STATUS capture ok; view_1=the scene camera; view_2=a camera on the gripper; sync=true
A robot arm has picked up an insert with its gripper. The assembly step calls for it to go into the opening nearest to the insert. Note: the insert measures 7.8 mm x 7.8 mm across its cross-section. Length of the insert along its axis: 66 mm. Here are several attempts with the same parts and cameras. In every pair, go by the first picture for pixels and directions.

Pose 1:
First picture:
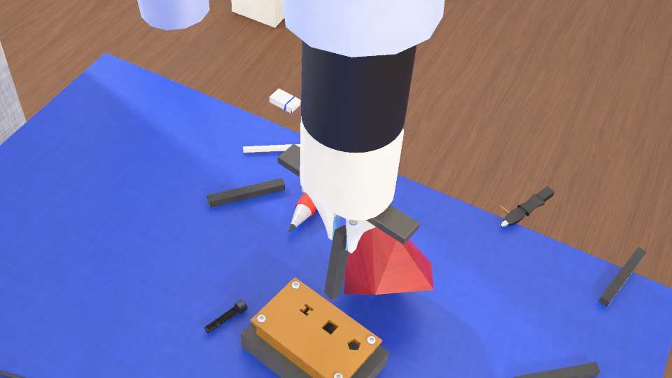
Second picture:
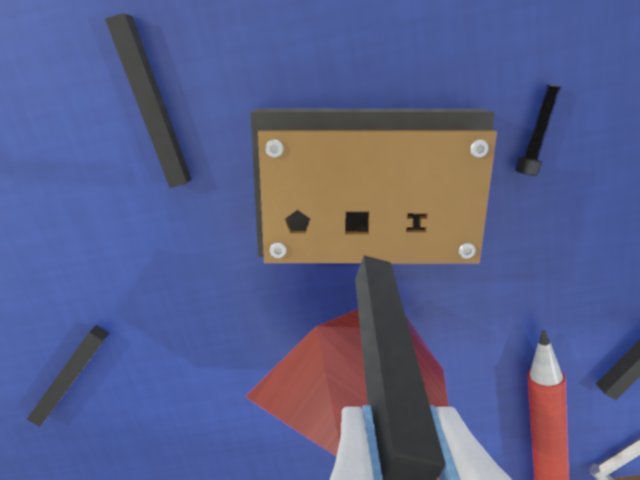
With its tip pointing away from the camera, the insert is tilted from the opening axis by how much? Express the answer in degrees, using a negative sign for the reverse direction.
-2

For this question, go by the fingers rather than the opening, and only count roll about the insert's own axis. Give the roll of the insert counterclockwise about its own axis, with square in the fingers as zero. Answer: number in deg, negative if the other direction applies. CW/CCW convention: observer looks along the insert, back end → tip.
-15

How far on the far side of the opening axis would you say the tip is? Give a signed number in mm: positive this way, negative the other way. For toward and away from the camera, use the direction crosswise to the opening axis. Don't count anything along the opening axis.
1.4

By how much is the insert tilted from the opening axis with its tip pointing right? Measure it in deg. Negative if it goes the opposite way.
-2

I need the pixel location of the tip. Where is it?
[332, 293]

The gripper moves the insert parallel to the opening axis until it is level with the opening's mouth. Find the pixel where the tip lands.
[328, 325]

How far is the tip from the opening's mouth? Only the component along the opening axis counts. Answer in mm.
40.1 mm

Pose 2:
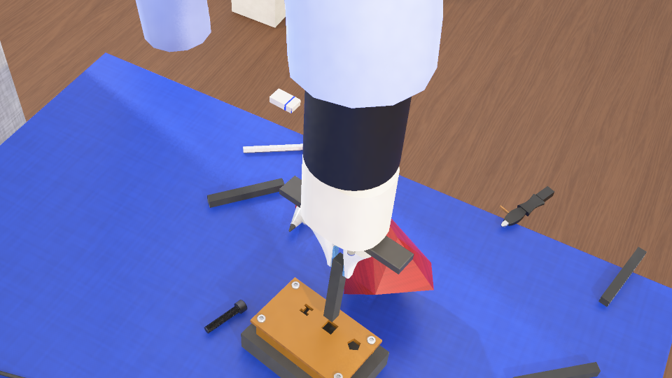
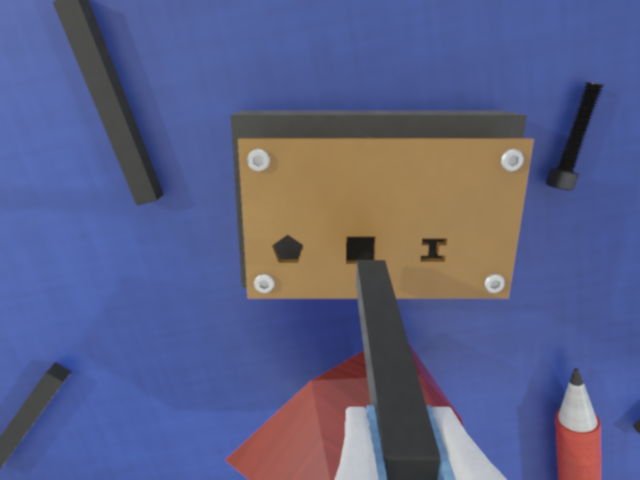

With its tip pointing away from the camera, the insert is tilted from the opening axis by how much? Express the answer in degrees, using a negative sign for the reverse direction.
-2

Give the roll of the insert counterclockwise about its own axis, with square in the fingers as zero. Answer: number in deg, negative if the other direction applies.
0

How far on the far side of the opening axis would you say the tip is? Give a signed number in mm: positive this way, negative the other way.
3.5

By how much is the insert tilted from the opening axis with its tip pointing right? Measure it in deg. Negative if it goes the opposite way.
-2

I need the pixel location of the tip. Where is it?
[331, 315]

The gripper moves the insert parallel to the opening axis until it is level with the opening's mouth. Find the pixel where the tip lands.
[330, 322]

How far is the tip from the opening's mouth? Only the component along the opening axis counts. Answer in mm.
9.2 mm

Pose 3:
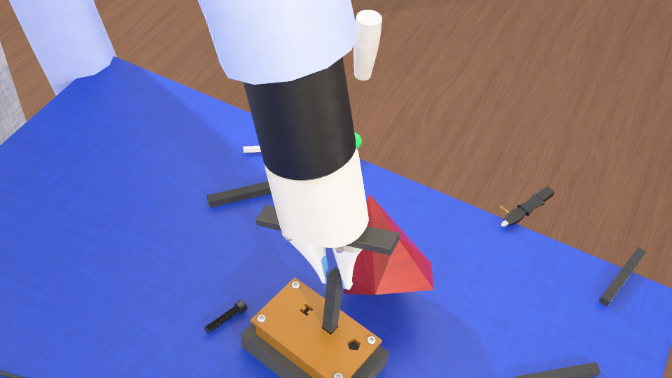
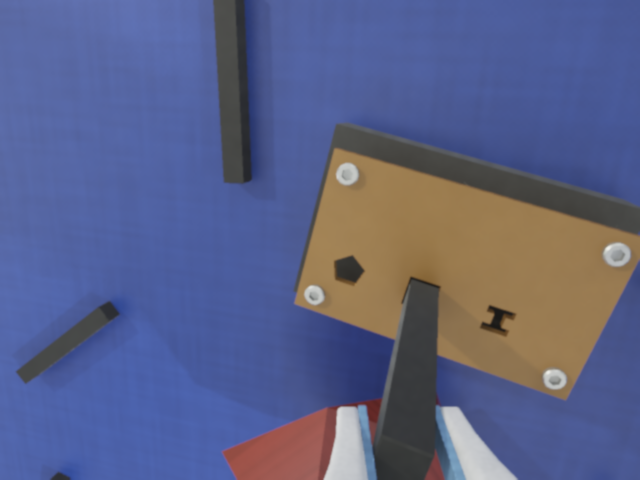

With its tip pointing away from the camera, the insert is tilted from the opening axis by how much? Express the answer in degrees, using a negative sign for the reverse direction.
0

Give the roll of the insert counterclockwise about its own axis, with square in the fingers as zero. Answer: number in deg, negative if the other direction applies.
-15

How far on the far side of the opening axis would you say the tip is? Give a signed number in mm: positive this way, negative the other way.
0.1

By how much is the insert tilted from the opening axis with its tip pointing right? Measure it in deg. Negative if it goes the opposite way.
0

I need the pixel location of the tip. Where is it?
[329, 326]

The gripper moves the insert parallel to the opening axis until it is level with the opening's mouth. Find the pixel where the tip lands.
[329, 326]

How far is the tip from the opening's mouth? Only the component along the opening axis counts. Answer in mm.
0.2 mm

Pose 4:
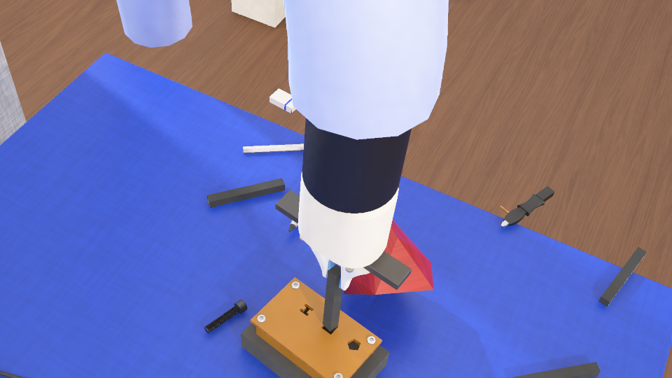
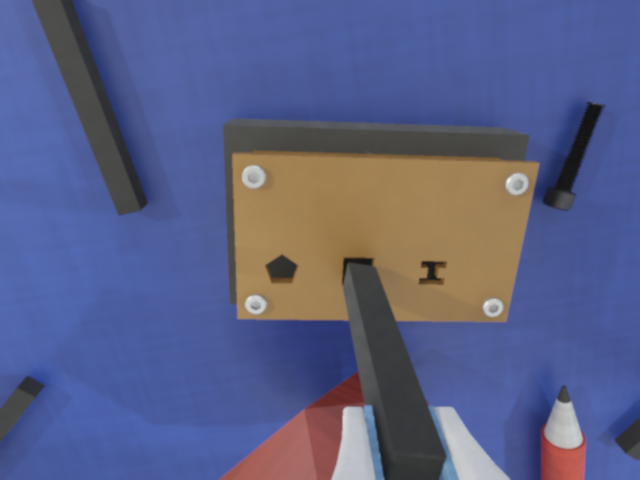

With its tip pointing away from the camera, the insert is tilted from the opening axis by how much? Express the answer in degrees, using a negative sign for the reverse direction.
0

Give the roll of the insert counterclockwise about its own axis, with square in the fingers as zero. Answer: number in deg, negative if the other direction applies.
-10

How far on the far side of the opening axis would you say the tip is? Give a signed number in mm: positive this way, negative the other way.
0.3

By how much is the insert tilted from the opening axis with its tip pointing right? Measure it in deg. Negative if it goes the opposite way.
0

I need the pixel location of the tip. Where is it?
[330, 324]

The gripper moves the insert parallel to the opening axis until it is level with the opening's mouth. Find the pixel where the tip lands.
[330, 326]

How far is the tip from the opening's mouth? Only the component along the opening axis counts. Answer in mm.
2.2 mm
